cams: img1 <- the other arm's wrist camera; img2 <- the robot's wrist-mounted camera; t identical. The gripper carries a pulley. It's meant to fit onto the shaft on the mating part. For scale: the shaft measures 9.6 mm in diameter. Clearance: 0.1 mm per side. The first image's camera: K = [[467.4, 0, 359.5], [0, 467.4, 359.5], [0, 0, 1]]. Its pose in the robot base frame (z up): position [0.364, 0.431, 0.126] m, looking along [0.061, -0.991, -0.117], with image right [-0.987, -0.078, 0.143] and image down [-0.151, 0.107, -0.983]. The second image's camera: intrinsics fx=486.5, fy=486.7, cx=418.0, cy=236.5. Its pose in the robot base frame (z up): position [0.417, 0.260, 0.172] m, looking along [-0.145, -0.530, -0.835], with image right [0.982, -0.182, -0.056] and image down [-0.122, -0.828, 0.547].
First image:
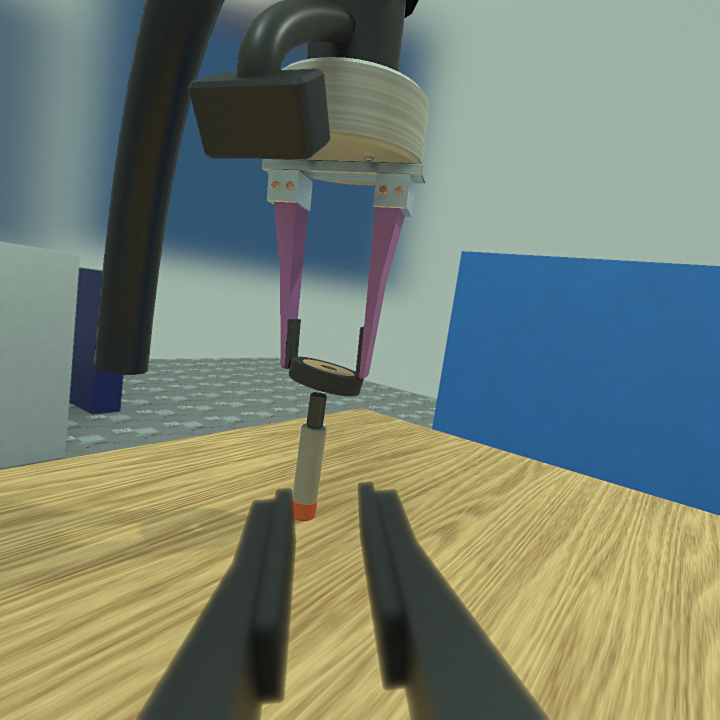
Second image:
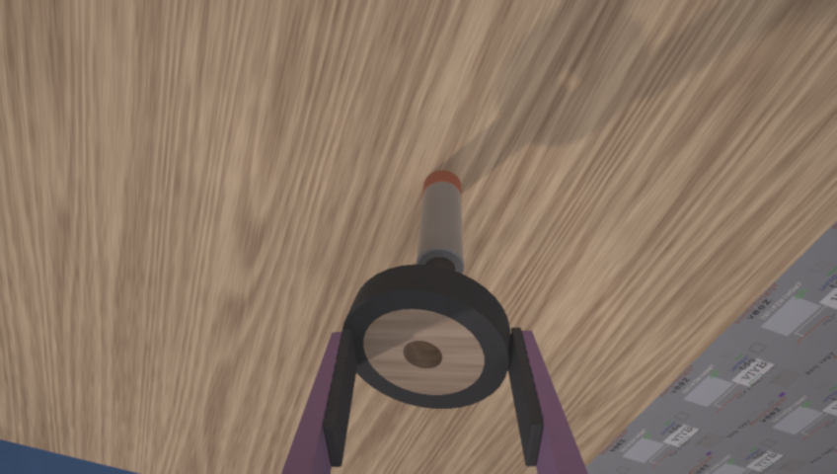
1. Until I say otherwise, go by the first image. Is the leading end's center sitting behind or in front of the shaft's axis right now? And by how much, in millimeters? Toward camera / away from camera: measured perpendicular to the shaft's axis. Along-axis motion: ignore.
0.5 mm in front

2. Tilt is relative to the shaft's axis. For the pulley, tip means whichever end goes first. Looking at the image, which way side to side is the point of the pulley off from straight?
Left

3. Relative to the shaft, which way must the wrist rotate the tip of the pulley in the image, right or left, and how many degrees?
Right, 8 degrees

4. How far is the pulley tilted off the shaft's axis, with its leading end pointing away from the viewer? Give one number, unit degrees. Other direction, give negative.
1

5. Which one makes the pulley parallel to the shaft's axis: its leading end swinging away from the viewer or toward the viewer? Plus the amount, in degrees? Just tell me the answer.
1° toward

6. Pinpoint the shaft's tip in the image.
[318, 393]

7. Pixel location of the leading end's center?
[323, 384]

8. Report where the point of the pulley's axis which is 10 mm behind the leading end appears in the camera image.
[328, 367]

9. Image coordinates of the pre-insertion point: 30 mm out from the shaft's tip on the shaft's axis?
[326, 341]

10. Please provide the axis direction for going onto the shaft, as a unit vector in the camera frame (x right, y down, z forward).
[-0.14, 0.98, 0.12]

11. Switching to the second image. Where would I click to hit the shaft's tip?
[438, 310]

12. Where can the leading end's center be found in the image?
[429, 325]

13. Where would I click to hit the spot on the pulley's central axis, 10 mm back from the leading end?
[422, 354]

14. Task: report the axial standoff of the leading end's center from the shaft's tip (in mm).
5.7

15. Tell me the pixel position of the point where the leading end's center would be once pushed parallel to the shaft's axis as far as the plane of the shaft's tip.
[430, 310]

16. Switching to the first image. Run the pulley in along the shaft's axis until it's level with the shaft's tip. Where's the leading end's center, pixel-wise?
[322, 394]

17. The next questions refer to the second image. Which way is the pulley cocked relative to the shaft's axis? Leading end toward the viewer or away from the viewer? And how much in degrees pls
2° toward
